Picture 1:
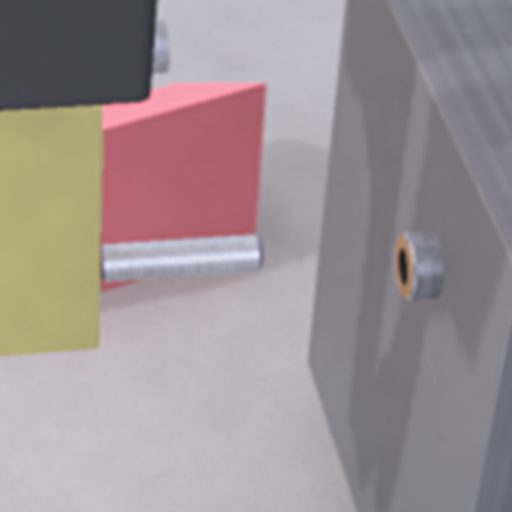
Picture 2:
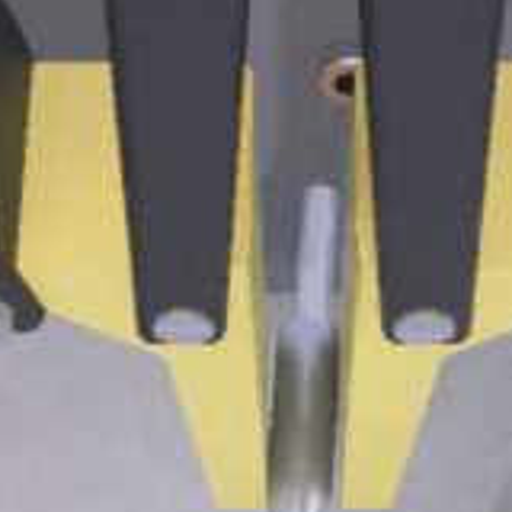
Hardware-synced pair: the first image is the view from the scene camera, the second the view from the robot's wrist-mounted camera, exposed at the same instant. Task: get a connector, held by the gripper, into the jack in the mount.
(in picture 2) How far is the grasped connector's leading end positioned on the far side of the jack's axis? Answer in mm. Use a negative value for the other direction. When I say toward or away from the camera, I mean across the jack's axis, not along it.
-0.6

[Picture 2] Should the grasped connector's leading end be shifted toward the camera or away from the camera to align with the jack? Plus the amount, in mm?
away, 0.6 mm

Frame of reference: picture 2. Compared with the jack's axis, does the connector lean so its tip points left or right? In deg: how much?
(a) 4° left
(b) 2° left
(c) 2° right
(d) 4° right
d

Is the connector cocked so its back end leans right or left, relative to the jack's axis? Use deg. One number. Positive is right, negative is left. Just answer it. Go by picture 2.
-4

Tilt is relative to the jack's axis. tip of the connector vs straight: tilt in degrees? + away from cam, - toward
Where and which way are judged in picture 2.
-3°

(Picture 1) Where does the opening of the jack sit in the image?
(403, 266)

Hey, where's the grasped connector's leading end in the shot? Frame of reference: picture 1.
(262, 252)

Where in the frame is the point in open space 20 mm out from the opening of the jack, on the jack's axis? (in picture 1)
(225, 280)

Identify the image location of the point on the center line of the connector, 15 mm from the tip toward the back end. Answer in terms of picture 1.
(126, 261)

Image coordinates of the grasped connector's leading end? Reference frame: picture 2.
(320, 191)

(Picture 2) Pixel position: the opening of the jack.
(351, 84)

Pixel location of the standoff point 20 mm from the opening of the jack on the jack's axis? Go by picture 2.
(353, 229)

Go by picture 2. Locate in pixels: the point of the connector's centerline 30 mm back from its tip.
(302, 434)

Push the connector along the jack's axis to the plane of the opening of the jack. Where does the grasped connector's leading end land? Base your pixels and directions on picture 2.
(320, 81)

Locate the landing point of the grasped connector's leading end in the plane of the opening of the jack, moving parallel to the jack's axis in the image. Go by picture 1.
(395, 243)

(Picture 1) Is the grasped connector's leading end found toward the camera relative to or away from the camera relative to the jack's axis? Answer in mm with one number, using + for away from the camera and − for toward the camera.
+2.6

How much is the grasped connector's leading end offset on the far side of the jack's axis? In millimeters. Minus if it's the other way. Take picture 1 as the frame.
+2.6
